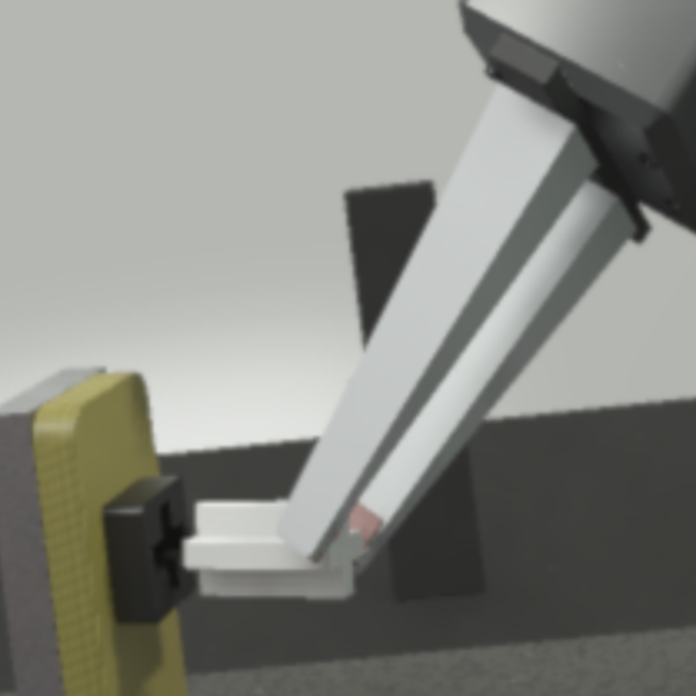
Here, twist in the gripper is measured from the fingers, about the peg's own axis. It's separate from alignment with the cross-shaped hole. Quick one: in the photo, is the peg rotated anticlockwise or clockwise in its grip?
It's rotated anticlockwise in its grip.

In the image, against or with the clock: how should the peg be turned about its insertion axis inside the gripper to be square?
with the clock

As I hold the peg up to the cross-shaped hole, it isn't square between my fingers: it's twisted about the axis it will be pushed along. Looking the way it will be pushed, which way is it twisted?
Counterclockwise

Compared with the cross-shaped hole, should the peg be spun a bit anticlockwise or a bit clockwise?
anticlockwise

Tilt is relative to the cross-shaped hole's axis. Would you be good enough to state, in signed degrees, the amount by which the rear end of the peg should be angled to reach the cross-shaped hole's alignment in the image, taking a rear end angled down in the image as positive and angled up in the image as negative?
-2°

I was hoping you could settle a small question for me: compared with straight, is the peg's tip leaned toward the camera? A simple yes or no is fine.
No
